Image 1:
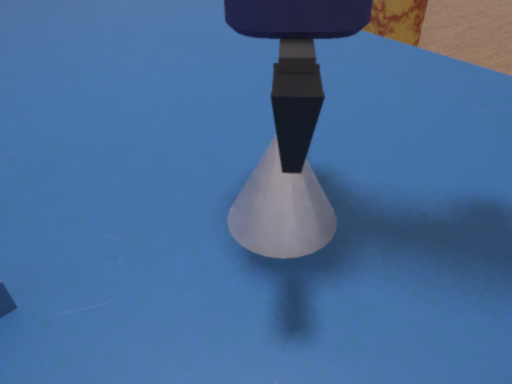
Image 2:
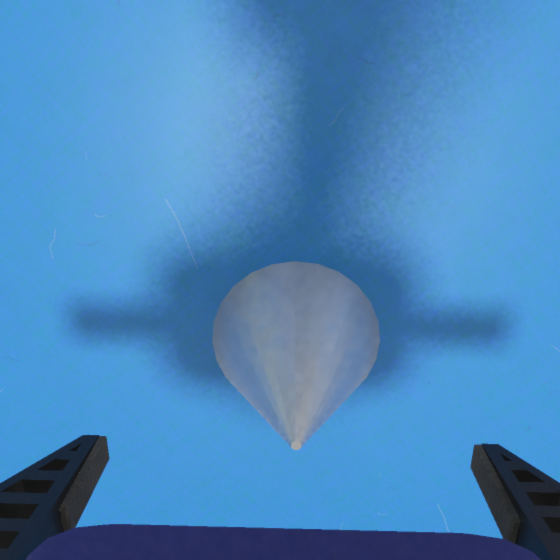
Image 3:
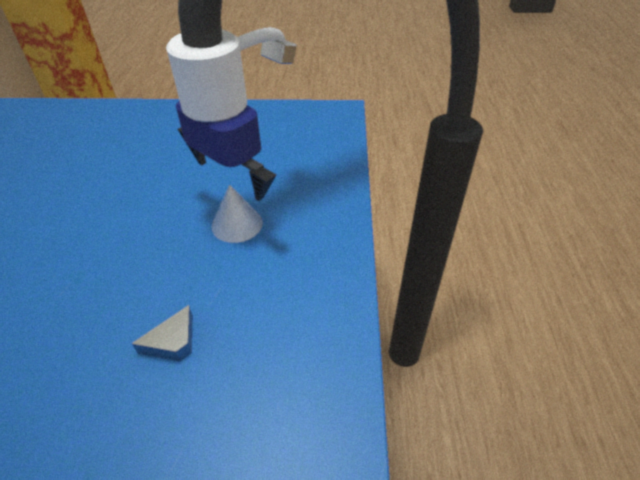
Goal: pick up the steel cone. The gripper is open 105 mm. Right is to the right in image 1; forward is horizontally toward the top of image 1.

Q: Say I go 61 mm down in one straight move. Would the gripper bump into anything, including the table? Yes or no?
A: Yes
